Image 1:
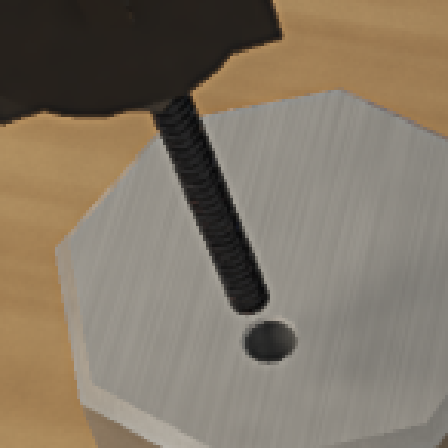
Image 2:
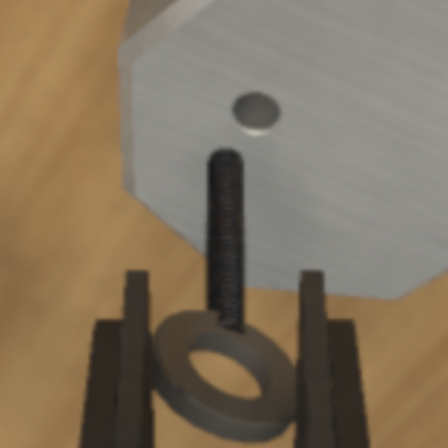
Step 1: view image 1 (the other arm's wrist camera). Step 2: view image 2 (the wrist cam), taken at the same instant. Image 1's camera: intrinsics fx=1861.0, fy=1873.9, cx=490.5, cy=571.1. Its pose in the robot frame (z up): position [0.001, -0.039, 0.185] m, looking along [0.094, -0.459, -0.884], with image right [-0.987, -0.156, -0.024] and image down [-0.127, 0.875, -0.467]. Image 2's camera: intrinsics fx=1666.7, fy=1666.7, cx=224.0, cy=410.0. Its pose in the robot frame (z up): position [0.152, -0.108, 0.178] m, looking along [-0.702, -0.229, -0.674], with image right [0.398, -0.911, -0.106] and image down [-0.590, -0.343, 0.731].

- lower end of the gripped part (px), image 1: [250, 301]
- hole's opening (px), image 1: [270, 339]
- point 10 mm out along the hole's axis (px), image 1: [256, 279]
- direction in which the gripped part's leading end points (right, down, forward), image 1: [0.16, 0.53, 0.84]
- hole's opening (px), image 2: [256, 113]
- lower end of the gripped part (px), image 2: [225, 161]
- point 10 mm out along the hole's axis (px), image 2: [247, 171]
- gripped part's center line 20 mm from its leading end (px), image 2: [225, 274]
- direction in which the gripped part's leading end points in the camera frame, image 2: [0.00, -0.66, 0.75]
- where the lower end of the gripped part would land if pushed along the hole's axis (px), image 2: [234, 104]
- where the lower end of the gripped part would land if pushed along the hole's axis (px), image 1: [264, 360]

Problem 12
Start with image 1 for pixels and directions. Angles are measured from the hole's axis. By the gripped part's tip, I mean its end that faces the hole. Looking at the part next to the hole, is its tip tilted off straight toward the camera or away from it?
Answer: Its tip is tilted off toward the camera.

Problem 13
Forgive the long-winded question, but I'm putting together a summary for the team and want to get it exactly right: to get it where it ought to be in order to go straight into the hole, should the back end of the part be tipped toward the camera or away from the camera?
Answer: Toward

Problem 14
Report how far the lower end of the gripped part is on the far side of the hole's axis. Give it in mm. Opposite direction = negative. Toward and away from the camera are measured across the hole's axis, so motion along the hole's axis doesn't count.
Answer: -2.4

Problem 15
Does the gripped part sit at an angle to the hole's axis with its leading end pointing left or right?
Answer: right

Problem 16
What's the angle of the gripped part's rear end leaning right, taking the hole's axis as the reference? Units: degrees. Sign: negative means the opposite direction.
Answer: -6

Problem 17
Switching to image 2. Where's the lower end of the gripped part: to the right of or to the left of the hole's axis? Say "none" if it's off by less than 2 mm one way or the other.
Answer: left

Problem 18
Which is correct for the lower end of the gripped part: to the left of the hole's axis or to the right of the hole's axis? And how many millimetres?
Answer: 2.4 mm left
